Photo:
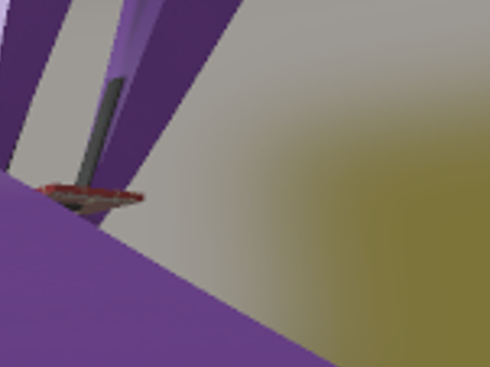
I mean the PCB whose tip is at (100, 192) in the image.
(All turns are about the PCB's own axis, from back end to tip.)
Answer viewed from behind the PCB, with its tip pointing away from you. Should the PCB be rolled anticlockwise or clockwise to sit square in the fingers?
anticlockwise
